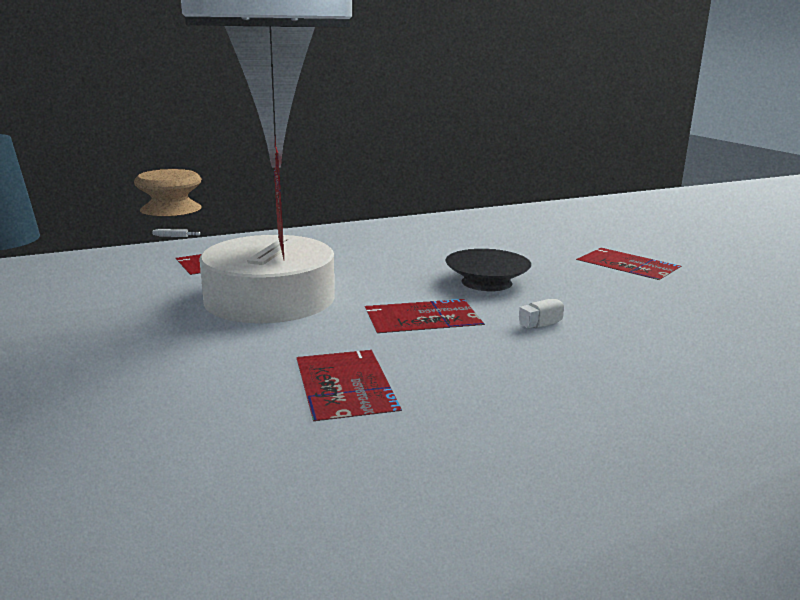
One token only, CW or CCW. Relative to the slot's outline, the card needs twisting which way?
CW
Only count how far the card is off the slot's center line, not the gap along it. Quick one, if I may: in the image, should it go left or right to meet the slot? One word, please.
left
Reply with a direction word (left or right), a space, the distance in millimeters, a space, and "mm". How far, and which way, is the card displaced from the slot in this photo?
right 6 mm
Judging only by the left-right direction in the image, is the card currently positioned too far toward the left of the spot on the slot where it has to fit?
No
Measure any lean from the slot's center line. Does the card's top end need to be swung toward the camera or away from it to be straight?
The top end needs to be swung away from the camera.
